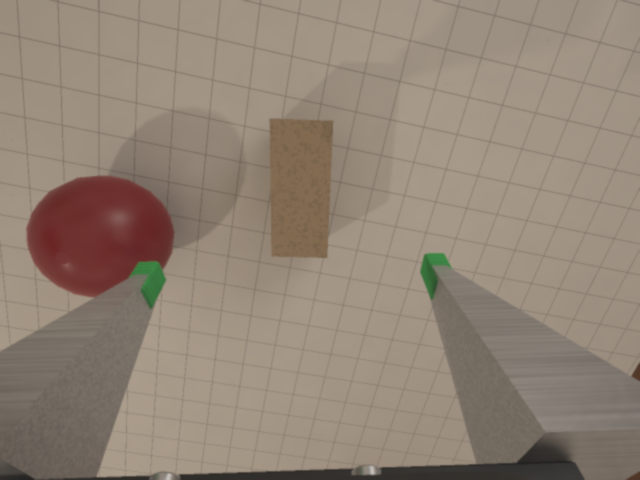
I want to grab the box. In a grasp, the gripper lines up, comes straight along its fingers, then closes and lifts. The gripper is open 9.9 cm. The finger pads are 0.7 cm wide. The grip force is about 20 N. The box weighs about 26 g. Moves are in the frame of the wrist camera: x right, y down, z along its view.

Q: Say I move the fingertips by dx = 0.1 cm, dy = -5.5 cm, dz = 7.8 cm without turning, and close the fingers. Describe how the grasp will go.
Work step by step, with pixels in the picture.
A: Open fingertips: [226, 170] and [384, 166]
Their height above the table: 1.5 cm
Way in: clear.
The fingers overlap it by 2.8 cm from their tips.
Width at the pads: 3.3 cm
Once gripped, the pads press on it head-on.
Weight: about 26 g
Center of mass: [301, 187]
The pads can hold that.
Answer: It's held firmly, and lifts cleanly.

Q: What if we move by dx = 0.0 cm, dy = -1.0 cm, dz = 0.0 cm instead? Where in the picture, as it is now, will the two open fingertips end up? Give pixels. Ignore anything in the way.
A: [163, 245] and [421, 237]

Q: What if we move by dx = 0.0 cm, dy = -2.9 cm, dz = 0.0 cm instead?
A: [163, 195] and [421, 187]

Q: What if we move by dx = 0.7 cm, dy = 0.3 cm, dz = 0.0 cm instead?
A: [181, 278] and [439, 270]

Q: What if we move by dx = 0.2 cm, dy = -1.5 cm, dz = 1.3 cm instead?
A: [183, 232] and [416, 225]
